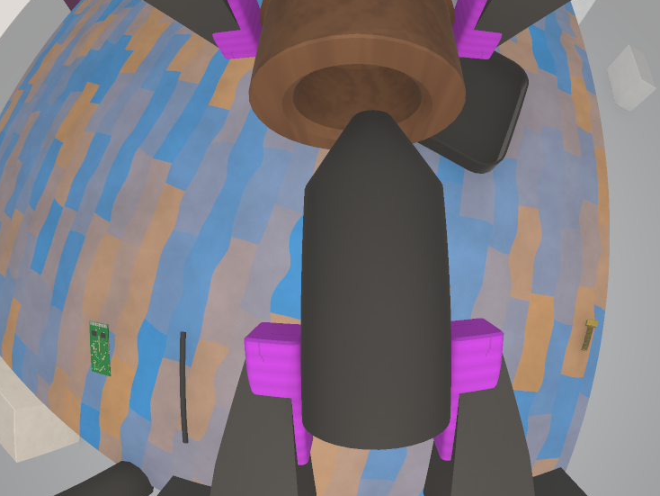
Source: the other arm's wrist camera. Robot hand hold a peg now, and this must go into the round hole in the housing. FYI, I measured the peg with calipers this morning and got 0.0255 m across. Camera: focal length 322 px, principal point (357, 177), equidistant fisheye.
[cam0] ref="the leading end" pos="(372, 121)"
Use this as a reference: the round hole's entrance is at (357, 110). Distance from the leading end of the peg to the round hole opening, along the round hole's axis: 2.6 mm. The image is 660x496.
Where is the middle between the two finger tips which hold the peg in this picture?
(375, 333)
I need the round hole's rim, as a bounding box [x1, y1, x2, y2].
[291, 71, 422, 137]
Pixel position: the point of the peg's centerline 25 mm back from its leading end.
(374, 245)
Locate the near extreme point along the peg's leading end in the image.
(372, 110)
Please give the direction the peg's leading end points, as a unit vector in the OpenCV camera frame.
[-0.01, -0.94, 0.35]
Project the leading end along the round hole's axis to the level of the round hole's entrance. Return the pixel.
(371, 110)
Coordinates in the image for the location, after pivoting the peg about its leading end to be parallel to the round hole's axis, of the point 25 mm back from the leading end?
(373, 246)
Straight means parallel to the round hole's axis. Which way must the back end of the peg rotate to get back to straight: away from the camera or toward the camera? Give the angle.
Away from the camera, 2°
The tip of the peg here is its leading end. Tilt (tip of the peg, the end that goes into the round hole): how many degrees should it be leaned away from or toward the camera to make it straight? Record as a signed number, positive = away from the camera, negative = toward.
-2°
